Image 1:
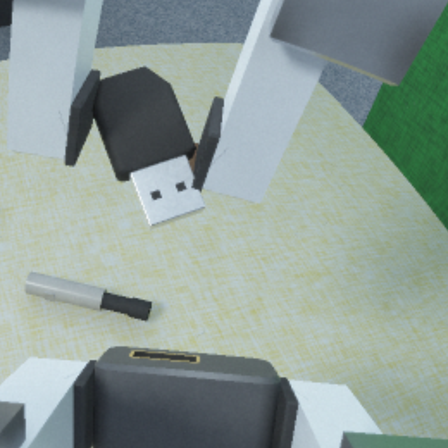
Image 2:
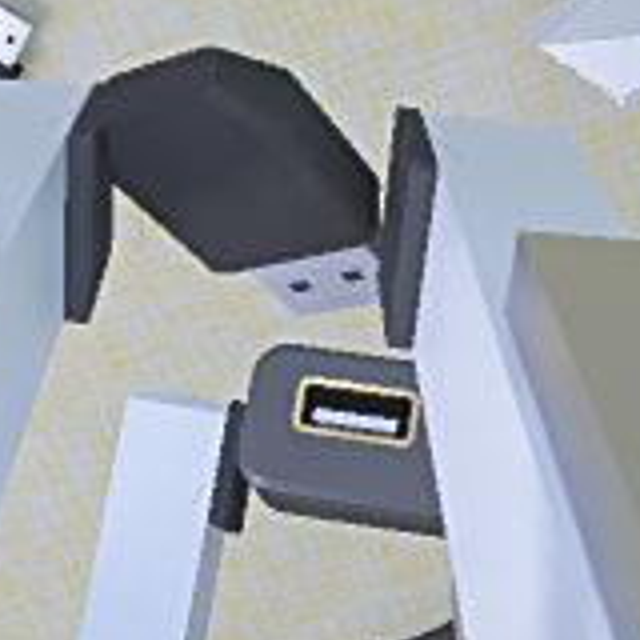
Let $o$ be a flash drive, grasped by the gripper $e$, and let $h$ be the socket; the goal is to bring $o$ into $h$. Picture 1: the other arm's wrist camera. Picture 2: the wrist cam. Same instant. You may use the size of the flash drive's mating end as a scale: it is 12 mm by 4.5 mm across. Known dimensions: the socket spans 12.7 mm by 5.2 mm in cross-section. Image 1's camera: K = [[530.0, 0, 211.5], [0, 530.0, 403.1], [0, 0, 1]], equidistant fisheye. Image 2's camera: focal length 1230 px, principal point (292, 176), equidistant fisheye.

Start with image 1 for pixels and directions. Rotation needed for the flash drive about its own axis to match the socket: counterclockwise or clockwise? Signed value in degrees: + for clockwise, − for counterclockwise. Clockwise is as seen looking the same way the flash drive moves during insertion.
9
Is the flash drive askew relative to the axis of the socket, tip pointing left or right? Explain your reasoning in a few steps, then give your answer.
Tip at (177, 218)
30 mm back along its center line: (129, 93)
If it were straight, that would be at (191, 78)
The difference has a component of 62.0 px left
At about 4.84 px/mm, that's 62.0 / 4.84 = 12.8 mm
Its back end leans asin(12.8 / 30) = 25° that way, so its tip points right
So: right
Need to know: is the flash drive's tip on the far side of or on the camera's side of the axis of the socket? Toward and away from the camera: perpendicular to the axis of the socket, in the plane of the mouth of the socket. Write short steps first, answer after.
Image 1: tip at (177, 218), socket at (165, 356)
Image 2: tip at (355, 287), socket at (356, 411)
Let g be the gap along the axis, d the offset away from image 1's camera, and s the offset to the right in image 1
s ≈ 0.0 mm
In image 1 it looks 28.1 mm out along the axis: 0.97 g + 0.22 d = 28.1
In image 2 it looks 11.7 mm out along the axis: 0.22 g + 0.95 d - 0.24 s = 11.7
Solving: g = 27.6 mm, d = 5.9 mm
So: far side
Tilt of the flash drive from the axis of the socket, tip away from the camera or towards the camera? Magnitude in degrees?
towards, 8°
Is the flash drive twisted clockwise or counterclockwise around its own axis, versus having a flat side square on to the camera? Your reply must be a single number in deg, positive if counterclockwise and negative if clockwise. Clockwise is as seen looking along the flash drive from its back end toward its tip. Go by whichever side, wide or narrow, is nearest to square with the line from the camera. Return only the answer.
9
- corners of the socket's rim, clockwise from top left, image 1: (135, 351), (196, 356), (196, 362), (132, 356)
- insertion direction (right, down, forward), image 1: [-0.10, 0.95, 0.30]
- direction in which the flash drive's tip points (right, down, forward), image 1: [0.34, 0.92, 0.19]
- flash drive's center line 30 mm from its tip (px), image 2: (185, 114)
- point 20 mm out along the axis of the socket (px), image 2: (350, 367)
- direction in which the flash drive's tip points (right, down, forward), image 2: [0.48, 0.51, 0.71]
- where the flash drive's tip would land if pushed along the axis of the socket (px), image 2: (362, 362)
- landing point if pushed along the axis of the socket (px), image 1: (165, 350)
